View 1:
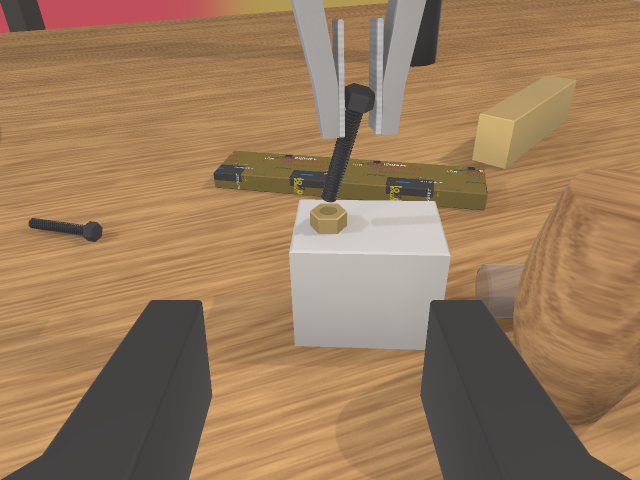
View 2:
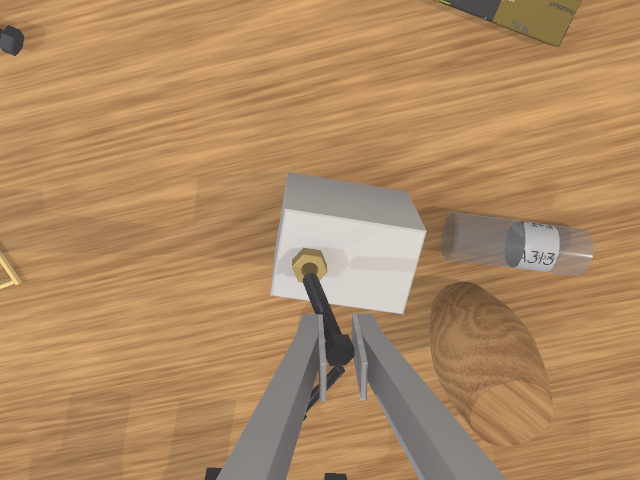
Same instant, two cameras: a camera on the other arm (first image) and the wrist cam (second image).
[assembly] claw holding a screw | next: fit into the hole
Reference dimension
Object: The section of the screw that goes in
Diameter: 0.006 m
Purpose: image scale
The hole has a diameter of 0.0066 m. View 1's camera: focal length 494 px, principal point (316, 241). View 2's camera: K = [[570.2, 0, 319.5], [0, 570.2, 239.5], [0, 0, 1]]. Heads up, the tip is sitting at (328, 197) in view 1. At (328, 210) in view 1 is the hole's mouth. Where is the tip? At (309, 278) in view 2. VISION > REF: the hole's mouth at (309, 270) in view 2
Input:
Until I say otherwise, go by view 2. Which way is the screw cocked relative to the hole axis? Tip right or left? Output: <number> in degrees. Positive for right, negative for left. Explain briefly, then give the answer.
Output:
Tip at (309, 278)
30 mm back along its center line: (331, 332)
If it were straight, that would be at (310, 322)
The difference has a component of 20.6 px right
At about 3.04 px/mm, that's 20.6 / 3.04 = 6.8 mm
Its rear end leans asin(6.8 / 30) = 13° that way, so its tip points left
Final answer: -13
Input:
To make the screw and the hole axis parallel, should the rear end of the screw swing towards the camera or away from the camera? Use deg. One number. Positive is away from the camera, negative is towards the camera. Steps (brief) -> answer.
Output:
Tip at (309, 278)
30 mm back along its center line: (331, 332)
If it were straight, that would be at (310, 322)
The difference has a component of 11.8 px away from the camera
At about 2.57 px/mm, that's 11.8 / 2.57 = 4.6 mm
Its rear end leans asin(4.6 / 30) = 9° that way, so its tip points towards the camera
Final answer: -9
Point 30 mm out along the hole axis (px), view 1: (327, 132)
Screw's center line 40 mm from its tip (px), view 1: (359, 94)
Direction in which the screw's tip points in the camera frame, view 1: [-0.22, 0.74, 0.63]
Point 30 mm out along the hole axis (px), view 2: (310, 311)
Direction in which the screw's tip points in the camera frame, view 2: [-0.25, -0.53, 0.81]
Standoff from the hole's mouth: 5.7 mm
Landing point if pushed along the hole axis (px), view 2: (309, 271)
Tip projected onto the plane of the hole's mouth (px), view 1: (328, 211)
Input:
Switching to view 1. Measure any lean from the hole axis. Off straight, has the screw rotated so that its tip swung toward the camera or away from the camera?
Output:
Away from the camera
